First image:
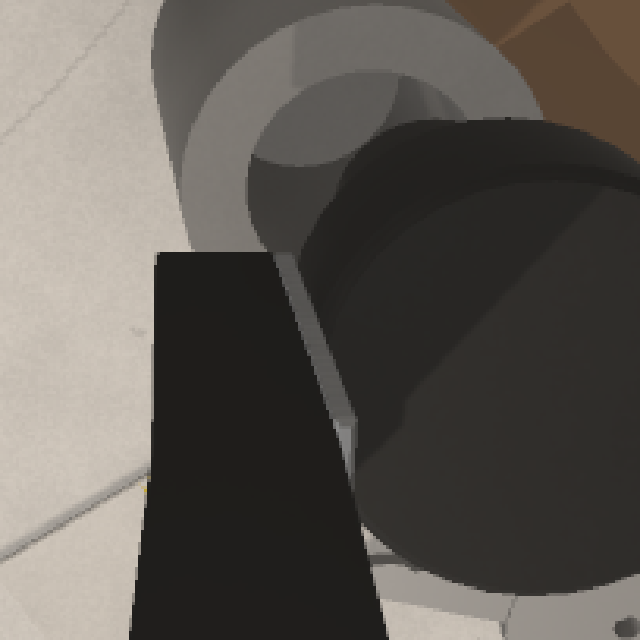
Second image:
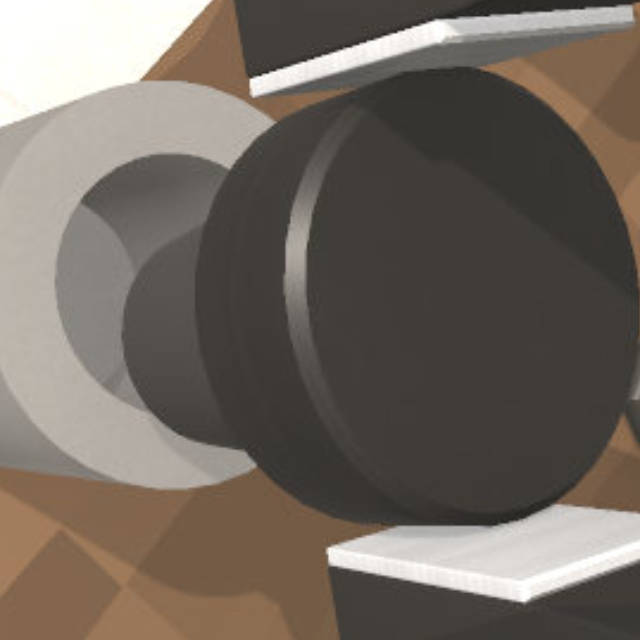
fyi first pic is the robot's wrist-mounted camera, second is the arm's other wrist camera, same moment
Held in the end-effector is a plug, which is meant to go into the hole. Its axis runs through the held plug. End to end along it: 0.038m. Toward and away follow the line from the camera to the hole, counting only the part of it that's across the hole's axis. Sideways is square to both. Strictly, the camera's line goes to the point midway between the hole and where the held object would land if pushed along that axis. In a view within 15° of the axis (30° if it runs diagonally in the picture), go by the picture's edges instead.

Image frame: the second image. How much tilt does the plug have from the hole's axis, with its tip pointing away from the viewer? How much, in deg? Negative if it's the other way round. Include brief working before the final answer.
If it were straight, the plug would be seen about 28° from end-on
It's seen about 31° from end-on
Its back end leans 31 - 28 = 3° away from the viewer, so its tip points toward the viewer
So: -3

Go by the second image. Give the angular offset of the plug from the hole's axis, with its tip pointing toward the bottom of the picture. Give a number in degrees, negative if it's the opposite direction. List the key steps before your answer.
Tip at (219, 337)
30 mm back along its center line: (421, 304)
If it were straight, that would be at (403, 330)
The difference has a component of 25.0 px toward the top of the picture
At about 13.07 px/mm, that's 25.0 / 13.07 = 1.9 mm
Its back end leans asin(1.9 / 30) = 4° that way, so its tip points toward the bottom of the picture
So: 4

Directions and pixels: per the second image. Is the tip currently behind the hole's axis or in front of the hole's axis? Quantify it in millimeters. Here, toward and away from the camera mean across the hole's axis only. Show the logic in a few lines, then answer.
The second image: tip at (219, 337), hole at (180, 285)
The first image: tip at (431, 215), hole at (365, 185)
Let g be the gap along the axis, d the offset away from the second image's camera, and s the offset downward in the second image
s ≈ 5.1 mm
In the second image it looks 3.0 mm out along the axis: 0.44 g + 0.9 d - 0.03 s = 3.0
In the first image it looks 5.6 mm out along the axis: 0.43 g - 0.72 d + 0.54 s = 5.6
Solving: g = 6.9 mm, d = 0.1 mm
So: Behind, 0.1 mm
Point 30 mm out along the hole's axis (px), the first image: (445, 323)
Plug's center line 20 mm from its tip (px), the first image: (481, 294)
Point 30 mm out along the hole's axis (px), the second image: (349, 268)
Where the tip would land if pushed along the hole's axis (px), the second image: (186, 339)
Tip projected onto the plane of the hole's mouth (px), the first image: (414, 188)

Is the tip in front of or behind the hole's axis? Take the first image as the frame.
Behind
